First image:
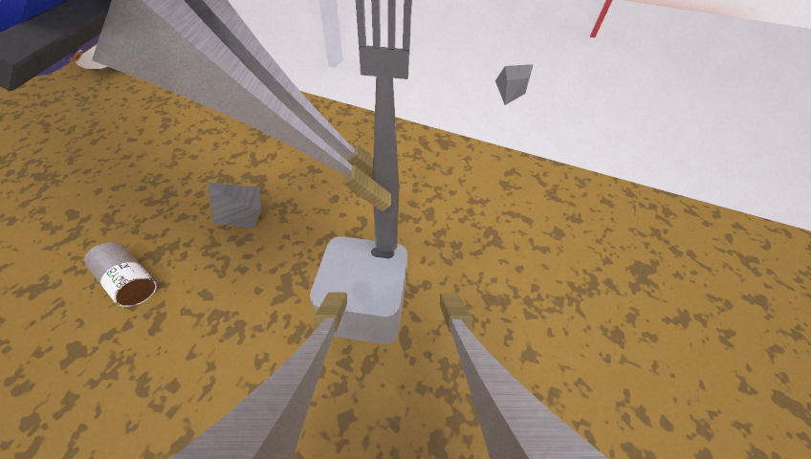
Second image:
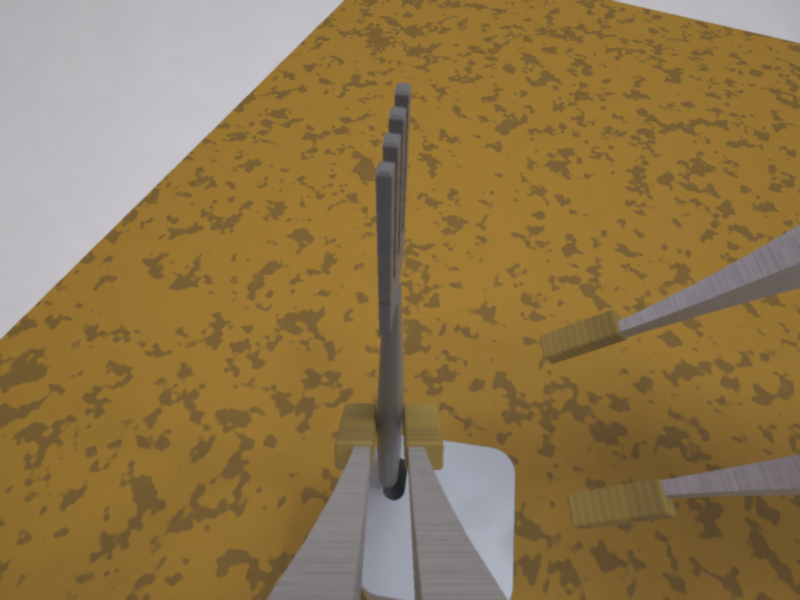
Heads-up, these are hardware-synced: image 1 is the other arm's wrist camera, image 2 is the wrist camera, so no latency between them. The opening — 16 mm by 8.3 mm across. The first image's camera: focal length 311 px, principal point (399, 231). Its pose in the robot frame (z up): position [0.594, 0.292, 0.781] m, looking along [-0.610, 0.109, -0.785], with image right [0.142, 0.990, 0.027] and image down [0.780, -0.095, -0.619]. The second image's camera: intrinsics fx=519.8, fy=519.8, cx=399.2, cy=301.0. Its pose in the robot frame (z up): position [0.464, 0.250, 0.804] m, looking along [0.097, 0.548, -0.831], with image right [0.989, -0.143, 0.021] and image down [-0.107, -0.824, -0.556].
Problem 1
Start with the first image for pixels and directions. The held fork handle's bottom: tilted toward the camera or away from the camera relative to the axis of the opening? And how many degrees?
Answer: 0 degrees
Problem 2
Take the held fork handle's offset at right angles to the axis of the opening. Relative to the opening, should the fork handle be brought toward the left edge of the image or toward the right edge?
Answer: It should be brought toward the left edge.
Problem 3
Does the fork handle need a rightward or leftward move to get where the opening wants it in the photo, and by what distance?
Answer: Leftward, 2.6 mm
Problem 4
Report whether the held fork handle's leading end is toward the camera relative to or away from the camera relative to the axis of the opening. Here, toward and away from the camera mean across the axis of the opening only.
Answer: Away
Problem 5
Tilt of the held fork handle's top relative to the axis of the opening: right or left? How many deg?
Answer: 0 degrees
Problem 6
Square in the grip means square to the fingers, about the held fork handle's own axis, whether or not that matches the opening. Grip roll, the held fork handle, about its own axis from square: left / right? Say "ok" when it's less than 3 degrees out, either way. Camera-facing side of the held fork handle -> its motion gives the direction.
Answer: Left
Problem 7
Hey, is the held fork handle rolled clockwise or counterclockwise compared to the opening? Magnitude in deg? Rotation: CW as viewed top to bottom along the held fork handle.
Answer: 0 degrees
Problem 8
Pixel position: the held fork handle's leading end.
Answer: (386, 248)
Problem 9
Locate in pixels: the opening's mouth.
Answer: (382, 252)
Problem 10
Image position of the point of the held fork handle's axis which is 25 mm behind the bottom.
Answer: (386, 225)
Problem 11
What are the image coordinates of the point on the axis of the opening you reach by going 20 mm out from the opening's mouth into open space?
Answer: (382, 234)
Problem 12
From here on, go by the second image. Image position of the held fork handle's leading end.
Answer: (389, 470)
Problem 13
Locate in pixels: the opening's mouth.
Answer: (395, 478)
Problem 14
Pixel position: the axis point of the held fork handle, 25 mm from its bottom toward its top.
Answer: (389, 448)
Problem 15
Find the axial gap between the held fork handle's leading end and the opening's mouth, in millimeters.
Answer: 1.4 mm
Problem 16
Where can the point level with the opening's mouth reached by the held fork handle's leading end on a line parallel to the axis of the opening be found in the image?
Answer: (389, 471)
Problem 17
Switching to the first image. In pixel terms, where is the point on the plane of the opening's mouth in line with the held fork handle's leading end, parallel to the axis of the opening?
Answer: (386, 250)
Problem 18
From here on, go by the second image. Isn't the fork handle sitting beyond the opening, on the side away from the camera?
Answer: Yes
